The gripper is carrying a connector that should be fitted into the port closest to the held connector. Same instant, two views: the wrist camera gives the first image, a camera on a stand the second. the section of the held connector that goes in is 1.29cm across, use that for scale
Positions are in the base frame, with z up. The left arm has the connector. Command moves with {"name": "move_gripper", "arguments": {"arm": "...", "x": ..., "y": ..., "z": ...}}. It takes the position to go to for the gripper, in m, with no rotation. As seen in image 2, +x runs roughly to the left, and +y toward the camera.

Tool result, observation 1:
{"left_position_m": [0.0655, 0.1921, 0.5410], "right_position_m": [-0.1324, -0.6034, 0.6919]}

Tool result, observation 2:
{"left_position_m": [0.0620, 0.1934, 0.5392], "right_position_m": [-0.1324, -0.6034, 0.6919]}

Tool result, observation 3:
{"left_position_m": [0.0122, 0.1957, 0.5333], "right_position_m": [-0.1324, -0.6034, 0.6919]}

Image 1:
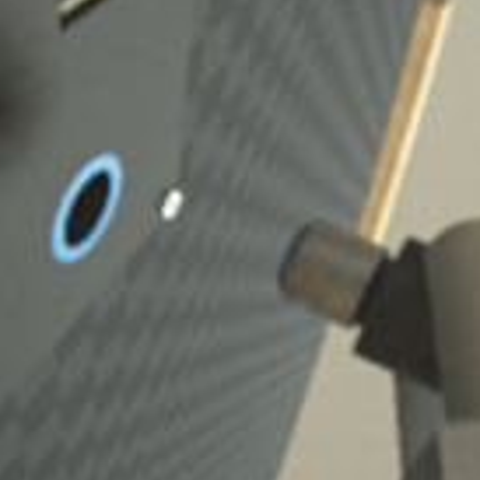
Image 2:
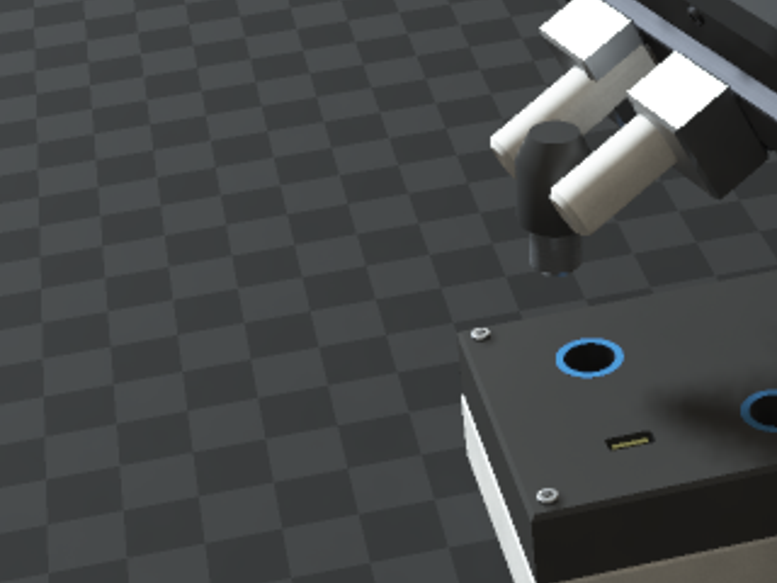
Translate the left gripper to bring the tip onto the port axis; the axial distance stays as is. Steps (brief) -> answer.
Now at [0.0122, 0.1957, 0.5333]
Move by [-0.0068, -0.0030, 0.0000]
x: 0.0122 - 0.0068 = 0.0054
y: 0.1957 - 0.0030 = 0.1927
z: 0.5333 + 0.0000 = 0.5333
So: {"name": "move_gripper", "arguments": {"arm": "left", "x": 0.0054, "y": 0.1927, "z": 0.5333}}
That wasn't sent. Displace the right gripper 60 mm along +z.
{"name": "move_gripper", "arguments": {"arm": "right", "x": -0.1324, "y": -0.6034, "z": 0.7519}}
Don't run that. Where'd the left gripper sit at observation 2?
[0.0620, 0.1934, 0.5392]
